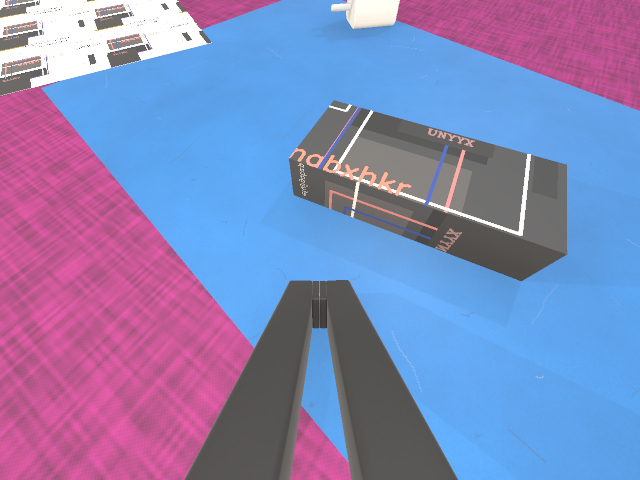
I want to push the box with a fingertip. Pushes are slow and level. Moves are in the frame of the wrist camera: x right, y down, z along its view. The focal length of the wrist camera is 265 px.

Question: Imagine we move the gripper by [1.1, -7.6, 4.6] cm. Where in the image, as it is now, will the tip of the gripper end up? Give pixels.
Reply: [339, 141]

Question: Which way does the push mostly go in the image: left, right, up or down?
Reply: up

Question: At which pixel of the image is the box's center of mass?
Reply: [417, 181]

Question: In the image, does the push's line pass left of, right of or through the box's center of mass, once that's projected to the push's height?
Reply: Left of it

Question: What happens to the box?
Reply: It slides, and turns clockwise by about 40° (seen from above).

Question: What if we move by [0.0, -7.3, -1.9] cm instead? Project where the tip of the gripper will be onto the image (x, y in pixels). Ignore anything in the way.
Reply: [319, 72]

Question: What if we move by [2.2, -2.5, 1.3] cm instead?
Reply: [370, 231]
